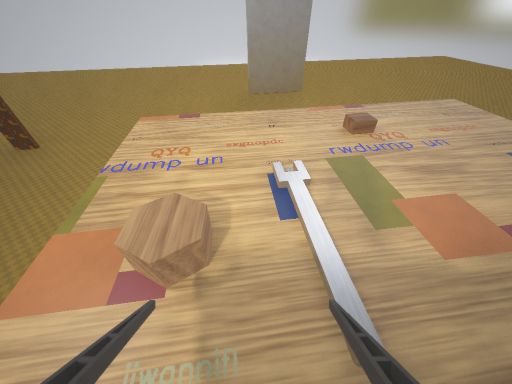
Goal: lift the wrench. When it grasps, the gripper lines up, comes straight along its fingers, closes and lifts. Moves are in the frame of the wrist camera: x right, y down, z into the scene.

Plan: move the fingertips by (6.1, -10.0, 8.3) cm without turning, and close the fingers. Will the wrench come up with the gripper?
No

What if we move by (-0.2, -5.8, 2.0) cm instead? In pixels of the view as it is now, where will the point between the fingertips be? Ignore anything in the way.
(240, 203)
